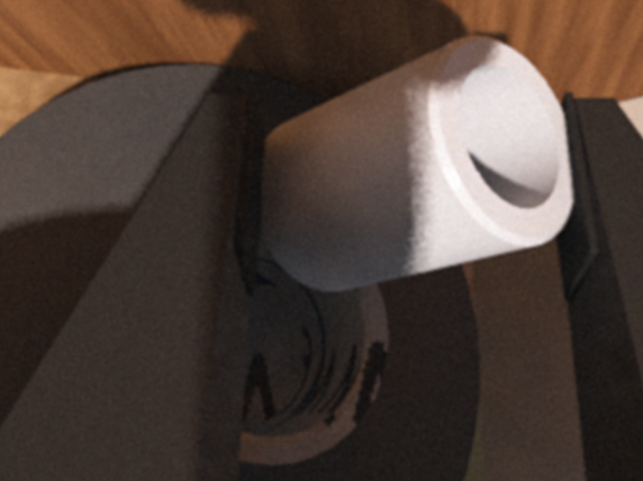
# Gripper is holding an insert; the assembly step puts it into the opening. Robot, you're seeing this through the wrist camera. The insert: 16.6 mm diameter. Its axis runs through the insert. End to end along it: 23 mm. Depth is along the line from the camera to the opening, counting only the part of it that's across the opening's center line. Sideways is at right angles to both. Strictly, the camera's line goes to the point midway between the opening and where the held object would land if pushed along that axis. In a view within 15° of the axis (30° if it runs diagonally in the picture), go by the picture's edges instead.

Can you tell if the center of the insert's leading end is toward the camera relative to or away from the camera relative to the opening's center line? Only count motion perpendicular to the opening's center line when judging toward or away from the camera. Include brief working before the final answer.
Leading end at (324, 201), opening at (276, 331)
Gap along the axis ≈ 8.4 mm
Pushed straight in, it lands at (299, 219)
Its miss has a component of 70.6 px away from the camera
Scale that way ≈ 9.64 px/mm
Offset = 70.6 / 9.64 = 7.3 mm
Final answer: away
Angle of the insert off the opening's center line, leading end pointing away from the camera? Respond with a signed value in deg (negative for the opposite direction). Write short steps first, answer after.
If it were straight, the insert would be seen about 22° from end-on
It's seen about 41° from end-on
Its rear end leans 41 - 22 = 19° away from the camera, so its leading end points toward the camera
Final answer: -19
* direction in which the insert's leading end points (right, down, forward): [-0.62, 0.36, 0.69]
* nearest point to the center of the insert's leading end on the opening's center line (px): (300, 322)
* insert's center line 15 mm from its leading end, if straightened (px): (380, 159)
